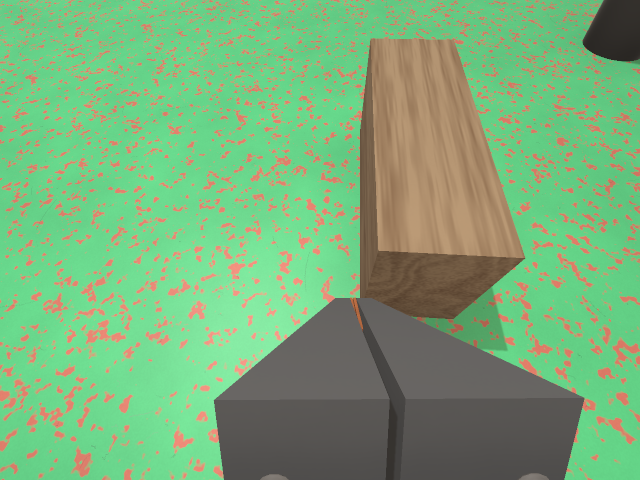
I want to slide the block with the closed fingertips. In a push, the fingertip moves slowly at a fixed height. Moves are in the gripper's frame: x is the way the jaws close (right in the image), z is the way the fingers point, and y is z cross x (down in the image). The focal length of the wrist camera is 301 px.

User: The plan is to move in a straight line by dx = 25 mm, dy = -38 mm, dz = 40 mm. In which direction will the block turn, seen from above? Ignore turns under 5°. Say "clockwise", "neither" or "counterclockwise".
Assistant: neither
